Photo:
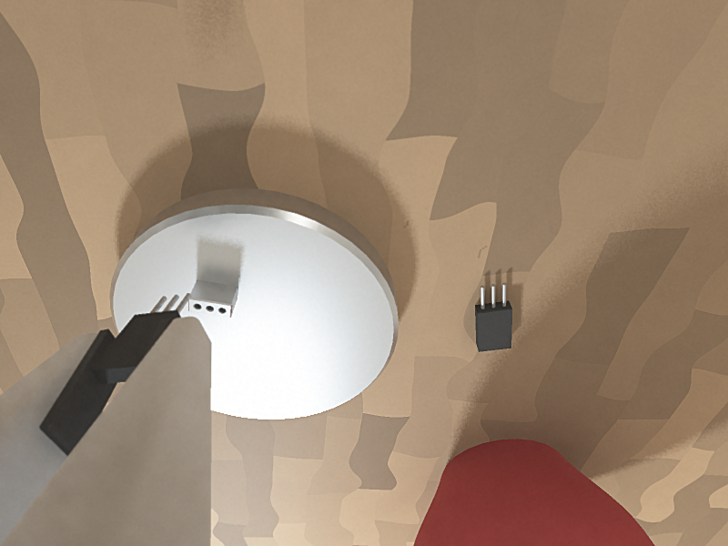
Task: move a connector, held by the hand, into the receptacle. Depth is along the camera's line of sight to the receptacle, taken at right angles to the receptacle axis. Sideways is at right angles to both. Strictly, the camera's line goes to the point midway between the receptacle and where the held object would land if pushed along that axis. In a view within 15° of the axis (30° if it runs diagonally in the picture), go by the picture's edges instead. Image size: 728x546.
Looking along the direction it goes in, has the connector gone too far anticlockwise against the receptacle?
Yes
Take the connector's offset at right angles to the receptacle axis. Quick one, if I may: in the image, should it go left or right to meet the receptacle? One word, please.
right
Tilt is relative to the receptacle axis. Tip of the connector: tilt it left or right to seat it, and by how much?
Left by 7°
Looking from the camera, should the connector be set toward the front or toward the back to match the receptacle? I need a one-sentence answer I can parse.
It should be set toward the back.
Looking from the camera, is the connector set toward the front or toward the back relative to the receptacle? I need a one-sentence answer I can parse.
It is set toward the front.
